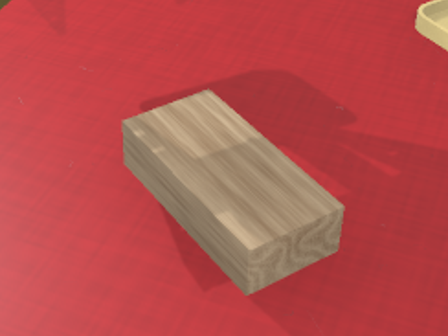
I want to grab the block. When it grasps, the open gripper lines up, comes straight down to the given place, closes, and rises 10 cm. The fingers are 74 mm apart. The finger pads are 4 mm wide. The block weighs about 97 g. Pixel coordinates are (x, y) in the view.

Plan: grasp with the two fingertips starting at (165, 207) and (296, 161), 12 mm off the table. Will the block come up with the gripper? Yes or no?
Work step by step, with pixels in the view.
Way in: clear.
The fingers overlap it by 16 mm from their tips.
Width at the pads: 52 mm
Once gripped, the pads press on it about 5° from head-on.
Weight: about 97 g
Center of mass: (225, 183), 1 mm horizontally from the middle of where it's gripped
The pads can hold that.
Answer: Yes
